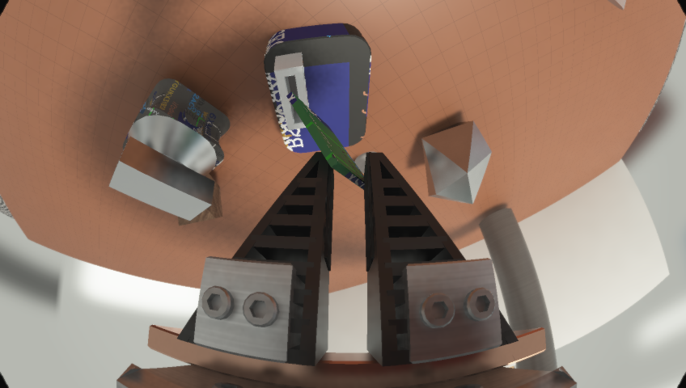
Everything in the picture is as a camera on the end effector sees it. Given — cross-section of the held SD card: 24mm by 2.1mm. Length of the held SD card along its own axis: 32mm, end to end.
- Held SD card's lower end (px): (309, 112)
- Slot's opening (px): (294, 101)
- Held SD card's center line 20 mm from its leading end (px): (335, 150)
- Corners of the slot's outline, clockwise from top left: (284, 77), (294, 75), (302, 122), (294, 124)
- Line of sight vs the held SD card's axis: 43 deg
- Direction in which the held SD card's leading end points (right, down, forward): [-0.47, -0.76, 0.45]
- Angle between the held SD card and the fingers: 29 deg
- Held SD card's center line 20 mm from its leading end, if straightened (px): (315, 155)
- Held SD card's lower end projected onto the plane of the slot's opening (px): (305, 81)
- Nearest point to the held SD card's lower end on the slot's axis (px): (296, 133)
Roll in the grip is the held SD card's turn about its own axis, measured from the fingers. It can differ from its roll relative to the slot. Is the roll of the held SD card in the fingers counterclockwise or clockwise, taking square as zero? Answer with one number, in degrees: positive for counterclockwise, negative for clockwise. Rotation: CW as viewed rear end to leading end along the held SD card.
29
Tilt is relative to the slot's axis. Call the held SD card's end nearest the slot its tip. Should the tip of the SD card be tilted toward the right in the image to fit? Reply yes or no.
yes
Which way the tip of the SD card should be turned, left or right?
It should be turned to the right.
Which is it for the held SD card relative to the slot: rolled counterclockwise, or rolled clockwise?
Counterclockwise
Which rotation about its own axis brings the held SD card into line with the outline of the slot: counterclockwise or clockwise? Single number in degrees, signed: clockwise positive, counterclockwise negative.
29
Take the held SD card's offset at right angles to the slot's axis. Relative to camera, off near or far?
Near
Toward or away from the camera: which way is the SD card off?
Toward the camera
